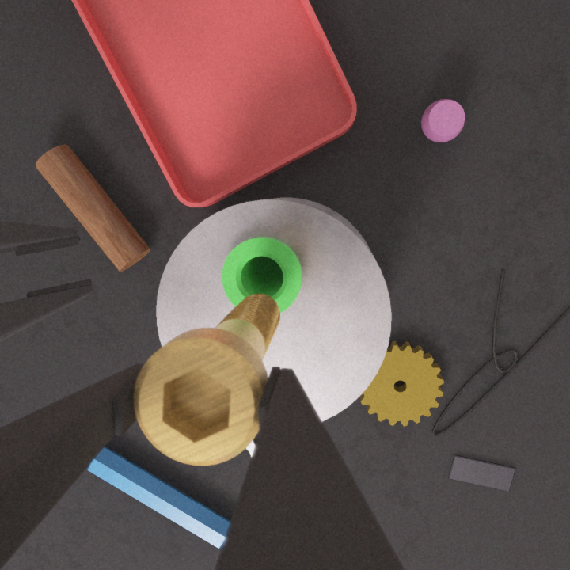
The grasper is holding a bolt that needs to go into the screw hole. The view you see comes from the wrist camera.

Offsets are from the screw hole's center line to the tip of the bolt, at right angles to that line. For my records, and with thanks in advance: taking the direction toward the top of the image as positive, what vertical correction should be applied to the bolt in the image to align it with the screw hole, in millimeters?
+14 mm

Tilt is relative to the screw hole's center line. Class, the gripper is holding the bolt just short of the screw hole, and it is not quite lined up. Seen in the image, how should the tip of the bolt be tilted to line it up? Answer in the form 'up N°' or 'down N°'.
up 3°

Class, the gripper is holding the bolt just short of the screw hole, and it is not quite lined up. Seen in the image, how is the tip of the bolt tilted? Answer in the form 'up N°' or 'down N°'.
down 3°

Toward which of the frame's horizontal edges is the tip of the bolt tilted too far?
Toward the bottom edge

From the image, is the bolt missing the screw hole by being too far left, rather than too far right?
No

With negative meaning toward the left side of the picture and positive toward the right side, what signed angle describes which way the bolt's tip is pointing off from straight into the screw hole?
-2°
